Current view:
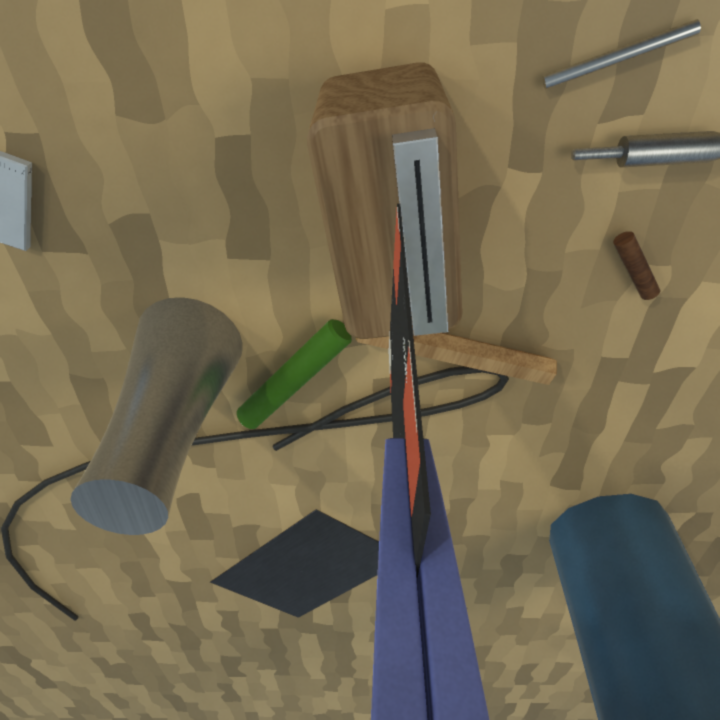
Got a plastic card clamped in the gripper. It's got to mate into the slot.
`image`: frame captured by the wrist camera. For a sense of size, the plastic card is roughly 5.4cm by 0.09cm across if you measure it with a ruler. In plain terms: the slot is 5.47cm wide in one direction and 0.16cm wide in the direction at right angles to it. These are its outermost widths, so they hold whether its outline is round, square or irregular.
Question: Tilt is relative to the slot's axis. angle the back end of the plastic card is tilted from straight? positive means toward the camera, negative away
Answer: -7.1°

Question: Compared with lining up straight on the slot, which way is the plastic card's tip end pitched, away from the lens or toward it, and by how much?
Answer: Toward the lens, 7.1°

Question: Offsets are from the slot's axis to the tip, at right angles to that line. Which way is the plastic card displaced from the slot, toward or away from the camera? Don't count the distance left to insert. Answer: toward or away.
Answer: away

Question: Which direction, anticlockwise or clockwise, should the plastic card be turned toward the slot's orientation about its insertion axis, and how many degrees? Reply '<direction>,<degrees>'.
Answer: anticlockwise,8.7

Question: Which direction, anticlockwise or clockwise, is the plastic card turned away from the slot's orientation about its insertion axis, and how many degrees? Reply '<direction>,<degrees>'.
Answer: clockwise,8.7

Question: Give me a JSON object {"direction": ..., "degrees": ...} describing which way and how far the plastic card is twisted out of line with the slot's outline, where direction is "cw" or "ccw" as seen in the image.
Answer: {"direction": "cw", "degrees": 8.7}

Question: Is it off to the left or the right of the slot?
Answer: left
